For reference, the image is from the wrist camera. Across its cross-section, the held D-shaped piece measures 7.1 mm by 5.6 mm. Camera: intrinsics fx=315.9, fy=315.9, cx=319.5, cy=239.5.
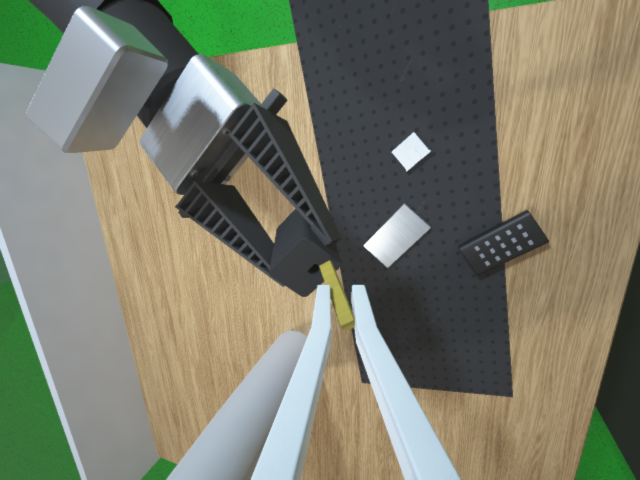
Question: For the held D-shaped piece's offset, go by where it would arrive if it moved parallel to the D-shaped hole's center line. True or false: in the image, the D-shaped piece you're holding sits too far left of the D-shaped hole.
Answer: False

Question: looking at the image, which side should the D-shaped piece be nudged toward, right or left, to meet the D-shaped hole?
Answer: left

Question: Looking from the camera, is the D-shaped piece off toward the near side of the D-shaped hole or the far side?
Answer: Near side

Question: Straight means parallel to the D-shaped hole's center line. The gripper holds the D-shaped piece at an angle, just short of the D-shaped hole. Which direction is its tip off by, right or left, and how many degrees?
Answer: Left, 10 degrees

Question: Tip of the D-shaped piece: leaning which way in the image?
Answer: Left

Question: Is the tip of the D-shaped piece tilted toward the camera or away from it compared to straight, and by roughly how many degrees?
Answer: Toward the camera, 5°

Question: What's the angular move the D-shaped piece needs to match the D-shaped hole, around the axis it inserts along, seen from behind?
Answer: 21 degrees counterclockwise

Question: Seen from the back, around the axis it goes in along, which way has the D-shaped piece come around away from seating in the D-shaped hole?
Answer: Clockwise

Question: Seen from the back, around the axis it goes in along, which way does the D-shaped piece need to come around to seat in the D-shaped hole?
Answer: Counterclockwise
